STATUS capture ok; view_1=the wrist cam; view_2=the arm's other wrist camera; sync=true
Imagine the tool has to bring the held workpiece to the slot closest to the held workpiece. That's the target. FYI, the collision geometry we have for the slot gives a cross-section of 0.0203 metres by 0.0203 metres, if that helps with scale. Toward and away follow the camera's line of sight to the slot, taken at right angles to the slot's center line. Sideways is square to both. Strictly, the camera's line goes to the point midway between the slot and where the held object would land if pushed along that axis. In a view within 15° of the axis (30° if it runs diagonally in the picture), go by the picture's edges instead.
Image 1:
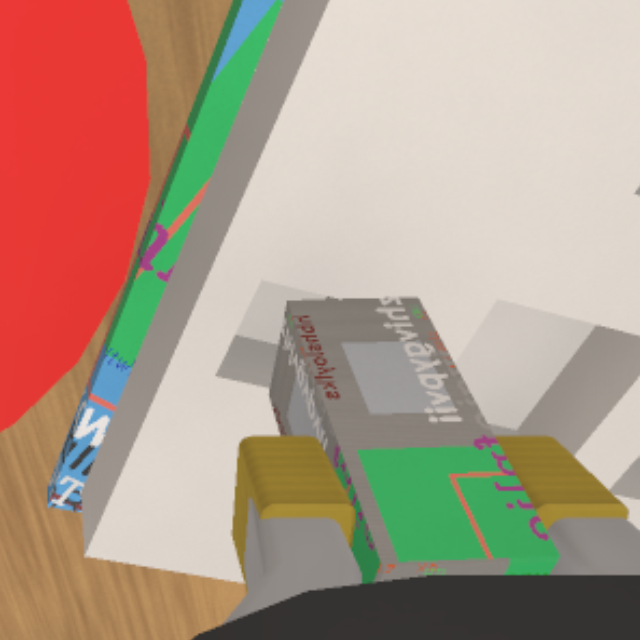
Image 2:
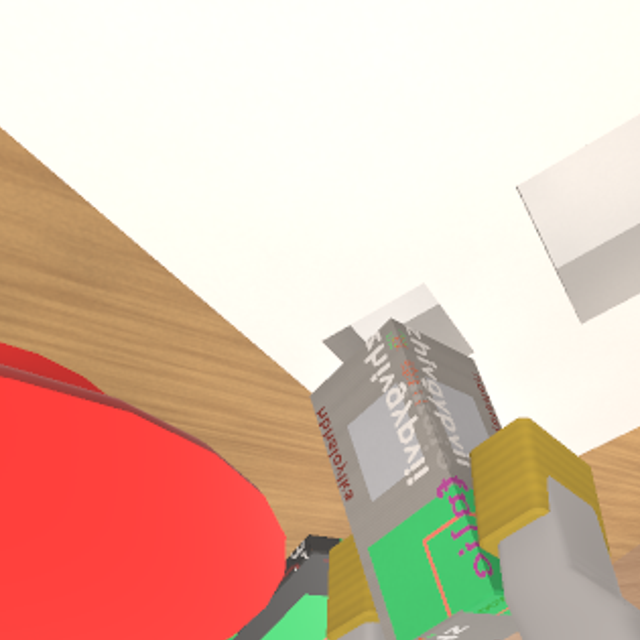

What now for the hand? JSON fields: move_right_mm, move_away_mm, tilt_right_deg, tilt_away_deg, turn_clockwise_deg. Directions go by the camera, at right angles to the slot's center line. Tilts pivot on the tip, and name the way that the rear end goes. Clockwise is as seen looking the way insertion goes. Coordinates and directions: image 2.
{"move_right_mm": 2.7, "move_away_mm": 8.6, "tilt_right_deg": -3, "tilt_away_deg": -5, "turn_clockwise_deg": 17}
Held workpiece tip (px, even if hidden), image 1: (339, 346)
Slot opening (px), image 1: (292, 342)
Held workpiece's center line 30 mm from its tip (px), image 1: (403, 505)
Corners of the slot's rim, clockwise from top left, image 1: (261, 279), (372, 307), (319, 399), (215, 376)
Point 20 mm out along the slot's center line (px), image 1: (324, 419)
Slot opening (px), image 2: (401, 347)
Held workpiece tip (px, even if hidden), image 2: (393, 374)
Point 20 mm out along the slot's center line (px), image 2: (428, 435)
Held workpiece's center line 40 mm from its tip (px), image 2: (473, 597)
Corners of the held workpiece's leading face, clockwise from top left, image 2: (312, 392), (390, 318), (469, 358), (395, 421)
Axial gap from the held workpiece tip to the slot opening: 13 mm
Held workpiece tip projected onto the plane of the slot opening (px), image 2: (376, 316)
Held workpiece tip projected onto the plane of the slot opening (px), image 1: (316, 299)
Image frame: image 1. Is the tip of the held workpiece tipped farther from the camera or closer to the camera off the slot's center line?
Closer
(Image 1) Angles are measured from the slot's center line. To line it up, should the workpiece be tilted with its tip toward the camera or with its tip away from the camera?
Tilt it 5° with its tip away from the camera.
